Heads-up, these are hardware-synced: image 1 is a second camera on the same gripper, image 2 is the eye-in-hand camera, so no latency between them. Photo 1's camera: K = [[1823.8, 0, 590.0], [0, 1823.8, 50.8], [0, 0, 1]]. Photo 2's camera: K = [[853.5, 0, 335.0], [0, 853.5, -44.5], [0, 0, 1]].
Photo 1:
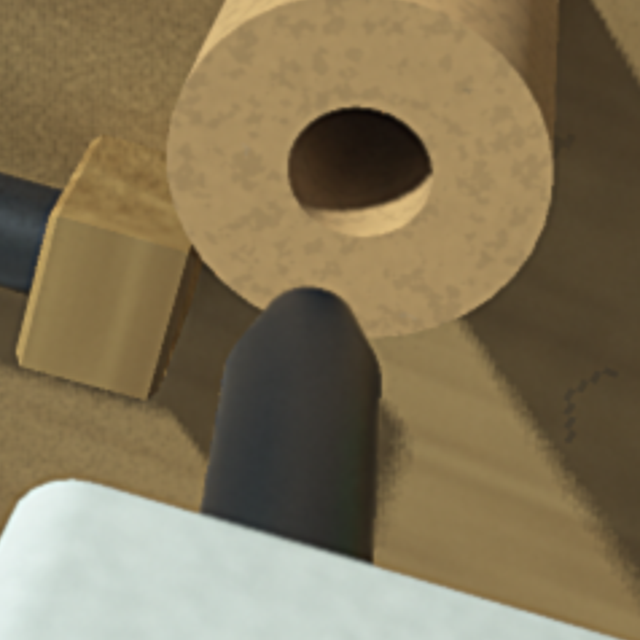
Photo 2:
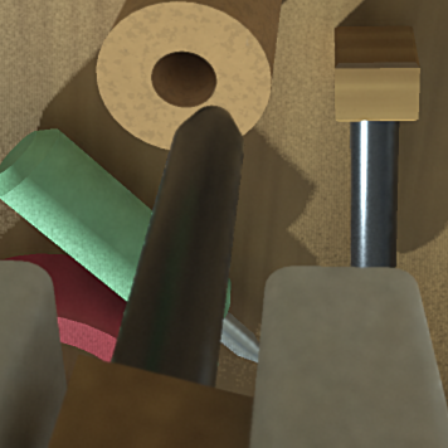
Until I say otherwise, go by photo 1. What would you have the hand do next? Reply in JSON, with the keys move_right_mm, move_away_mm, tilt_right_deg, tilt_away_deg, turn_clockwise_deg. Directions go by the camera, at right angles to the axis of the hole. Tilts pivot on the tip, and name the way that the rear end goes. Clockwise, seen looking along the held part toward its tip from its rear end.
{"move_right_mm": 0.5, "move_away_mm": -3.8, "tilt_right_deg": -5, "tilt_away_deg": -2, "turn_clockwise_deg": 0}
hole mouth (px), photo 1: [360, 172]
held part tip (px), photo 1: [308, 325]
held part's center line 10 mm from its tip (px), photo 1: [292, 478]
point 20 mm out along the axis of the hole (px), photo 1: [297, 426]
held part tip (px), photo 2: [212, 124]
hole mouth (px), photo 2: [184, 79]
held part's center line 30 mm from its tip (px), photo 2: [163, 372]
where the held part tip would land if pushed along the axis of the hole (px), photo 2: [222, 82]
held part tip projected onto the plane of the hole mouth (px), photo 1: [331, 240]
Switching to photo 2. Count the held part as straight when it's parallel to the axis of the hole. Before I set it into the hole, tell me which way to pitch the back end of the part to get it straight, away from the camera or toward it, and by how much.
Away from the camera by 5°
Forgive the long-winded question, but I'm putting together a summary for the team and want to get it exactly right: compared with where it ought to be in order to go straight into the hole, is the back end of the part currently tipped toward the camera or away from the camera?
Toward
